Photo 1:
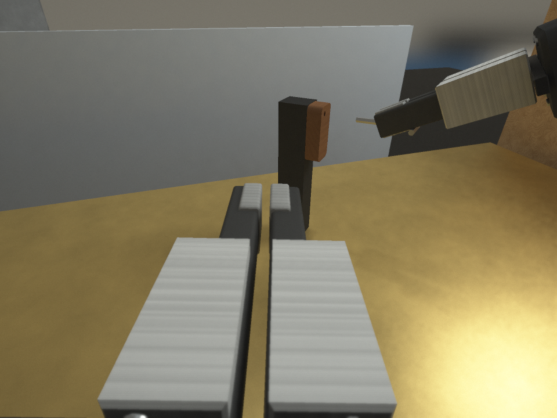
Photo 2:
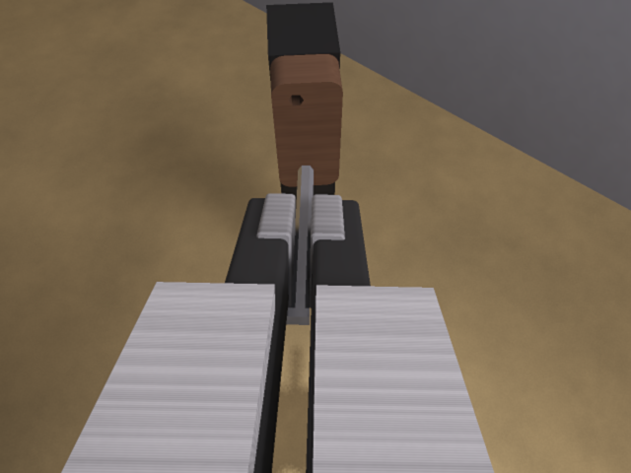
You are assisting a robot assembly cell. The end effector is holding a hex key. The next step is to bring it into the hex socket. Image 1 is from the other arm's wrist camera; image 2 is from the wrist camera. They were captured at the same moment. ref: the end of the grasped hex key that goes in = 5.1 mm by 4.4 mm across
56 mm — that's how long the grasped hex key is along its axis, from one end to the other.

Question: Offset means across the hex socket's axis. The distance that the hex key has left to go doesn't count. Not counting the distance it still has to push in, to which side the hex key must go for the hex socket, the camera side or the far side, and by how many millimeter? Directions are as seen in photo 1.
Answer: To the camera side, 2 mm.

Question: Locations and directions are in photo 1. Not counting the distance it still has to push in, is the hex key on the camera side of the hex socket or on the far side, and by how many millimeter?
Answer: On the far side, 2 mm.

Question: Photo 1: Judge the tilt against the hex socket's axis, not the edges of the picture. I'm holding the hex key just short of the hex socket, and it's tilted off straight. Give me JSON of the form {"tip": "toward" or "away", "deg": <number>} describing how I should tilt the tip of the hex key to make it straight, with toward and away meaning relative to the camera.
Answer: {"tip": "toward", "deg": 6}

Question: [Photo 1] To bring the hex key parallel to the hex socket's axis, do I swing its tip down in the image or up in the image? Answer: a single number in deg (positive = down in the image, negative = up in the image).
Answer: -1
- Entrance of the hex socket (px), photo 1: (324, 113)
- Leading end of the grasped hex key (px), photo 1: (356, 119)
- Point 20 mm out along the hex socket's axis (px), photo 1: (344, 116)
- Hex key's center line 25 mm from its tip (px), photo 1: (383, 122)
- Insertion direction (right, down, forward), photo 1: [-0.89, -0.24, 0.38]
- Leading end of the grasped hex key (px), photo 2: (305, 169)
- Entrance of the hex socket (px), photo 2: (295, 100)
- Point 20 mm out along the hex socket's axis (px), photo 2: (298, 141)
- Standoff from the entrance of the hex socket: 31 mm
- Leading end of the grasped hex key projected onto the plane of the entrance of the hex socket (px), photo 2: (300, 103)
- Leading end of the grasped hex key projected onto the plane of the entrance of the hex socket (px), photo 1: (325, 115)
